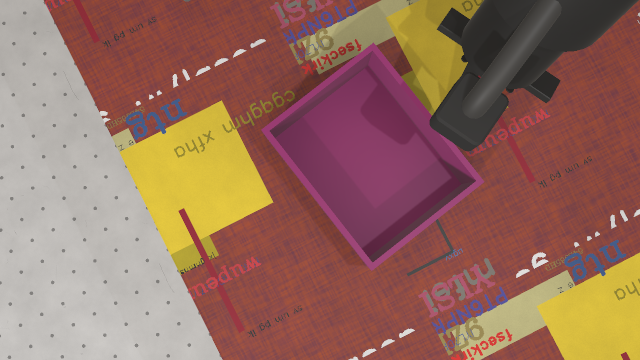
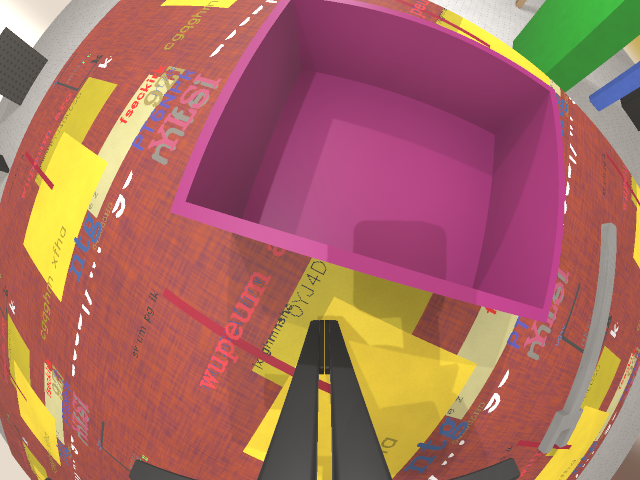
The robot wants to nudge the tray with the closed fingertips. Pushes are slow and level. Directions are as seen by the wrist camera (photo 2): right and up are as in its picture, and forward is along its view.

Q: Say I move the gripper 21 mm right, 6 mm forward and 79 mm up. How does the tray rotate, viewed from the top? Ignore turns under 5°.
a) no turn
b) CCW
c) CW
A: c

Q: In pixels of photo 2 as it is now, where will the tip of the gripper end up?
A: (370, 138)

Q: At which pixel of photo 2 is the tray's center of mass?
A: (397, 154)

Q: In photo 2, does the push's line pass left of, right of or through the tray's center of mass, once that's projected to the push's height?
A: Left of it
